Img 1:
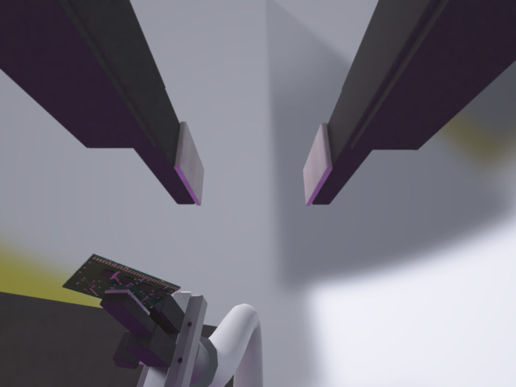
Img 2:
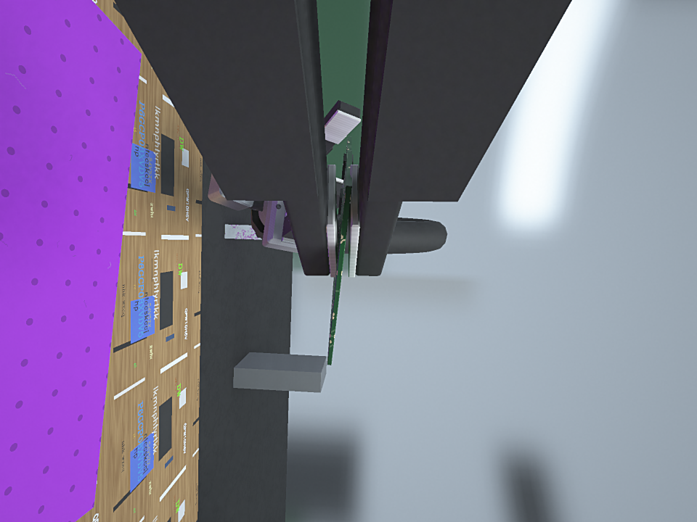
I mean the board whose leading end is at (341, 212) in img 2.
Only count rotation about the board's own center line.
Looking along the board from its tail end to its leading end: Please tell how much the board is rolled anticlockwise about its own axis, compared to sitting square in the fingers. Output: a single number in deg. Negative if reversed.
-5.4
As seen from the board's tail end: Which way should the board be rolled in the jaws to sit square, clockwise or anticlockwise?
anticlockwise
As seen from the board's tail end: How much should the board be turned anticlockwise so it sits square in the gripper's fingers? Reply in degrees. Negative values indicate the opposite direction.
5.4
